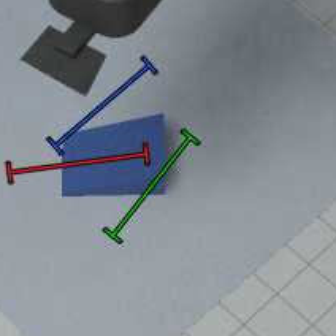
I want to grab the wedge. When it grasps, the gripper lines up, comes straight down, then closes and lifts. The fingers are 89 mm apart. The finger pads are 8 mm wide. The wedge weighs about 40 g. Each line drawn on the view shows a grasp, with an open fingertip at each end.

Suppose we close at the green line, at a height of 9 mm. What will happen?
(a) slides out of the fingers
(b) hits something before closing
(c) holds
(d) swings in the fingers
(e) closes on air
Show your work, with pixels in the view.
Open fingertips: (112, 235) and (190, 137)
Way in: clear.
The fingers overlap it by 16 mm from their tips.
They meet a corner or a slope.
That's too steep for friction to hold.
Answer: a
